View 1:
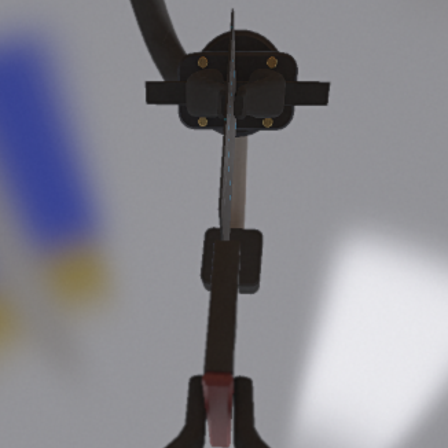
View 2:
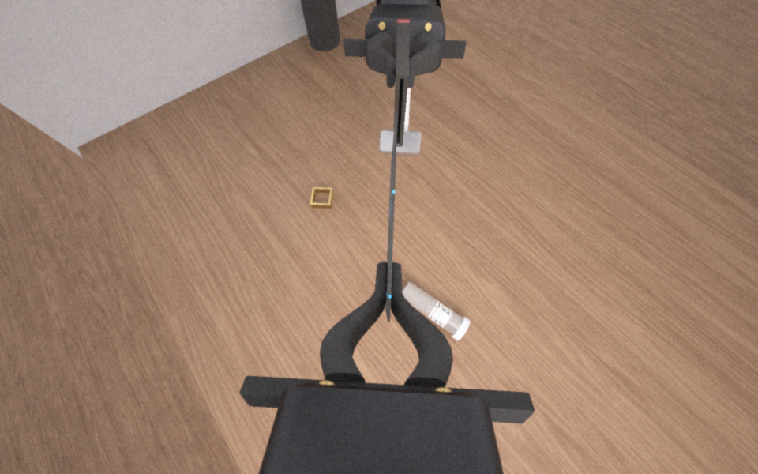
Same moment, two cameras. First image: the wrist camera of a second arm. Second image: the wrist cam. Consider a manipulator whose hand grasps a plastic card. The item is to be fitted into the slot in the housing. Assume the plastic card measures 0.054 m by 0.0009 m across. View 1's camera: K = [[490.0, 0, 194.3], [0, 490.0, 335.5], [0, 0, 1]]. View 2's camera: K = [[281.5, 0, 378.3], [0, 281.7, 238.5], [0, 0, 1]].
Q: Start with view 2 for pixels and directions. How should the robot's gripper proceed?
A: Swing the plastic card's tail end 7 degrees toward the viewer, pivoting on its tip. Move the plastic card 2.9 mm to the right and 16.7 mm away from the viewer. Then push it straight in.
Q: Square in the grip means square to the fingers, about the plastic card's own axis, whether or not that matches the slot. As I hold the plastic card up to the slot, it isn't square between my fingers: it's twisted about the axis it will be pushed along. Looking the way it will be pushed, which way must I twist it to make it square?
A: Counterclockwise
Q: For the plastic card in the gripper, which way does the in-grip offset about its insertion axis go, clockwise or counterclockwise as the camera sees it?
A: clockwise
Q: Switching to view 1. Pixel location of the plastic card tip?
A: [223, 251]
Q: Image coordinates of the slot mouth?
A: [227, 300]
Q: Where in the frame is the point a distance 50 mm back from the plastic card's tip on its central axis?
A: [229, 139]
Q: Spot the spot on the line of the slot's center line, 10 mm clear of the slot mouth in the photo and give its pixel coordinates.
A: [228, 272]
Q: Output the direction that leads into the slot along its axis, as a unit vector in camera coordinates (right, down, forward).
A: [-0.09, 0.90, -0.43]
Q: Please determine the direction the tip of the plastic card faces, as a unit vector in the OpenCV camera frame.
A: [-0.07, 0.95, -0.32]
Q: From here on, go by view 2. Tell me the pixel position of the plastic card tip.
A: [393, 142]
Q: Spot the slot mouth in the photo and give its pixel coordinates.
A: [399, 116]
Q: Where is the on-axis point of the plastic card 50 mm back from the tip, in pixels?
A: [389, 238]
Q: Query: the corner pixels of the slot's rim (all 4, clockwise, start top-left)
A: [400, 80], [403, 80], [399, 143], [396, 143]
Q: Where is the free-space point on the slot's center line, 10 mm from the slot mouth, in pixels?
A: [399, 130]
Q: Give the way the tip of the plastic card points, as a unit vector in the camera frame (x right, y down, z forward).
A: [0.04, -0.99, 0.15]
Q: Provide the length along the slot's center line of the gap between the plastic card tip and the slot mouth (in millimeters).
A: 29.9 mm
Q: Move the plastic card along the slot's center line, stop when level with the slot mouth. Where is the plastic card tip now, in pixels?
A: [395, 95]
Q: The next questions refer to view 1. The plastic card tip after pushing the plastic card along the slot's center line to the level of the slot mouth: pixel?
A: [217, 324]
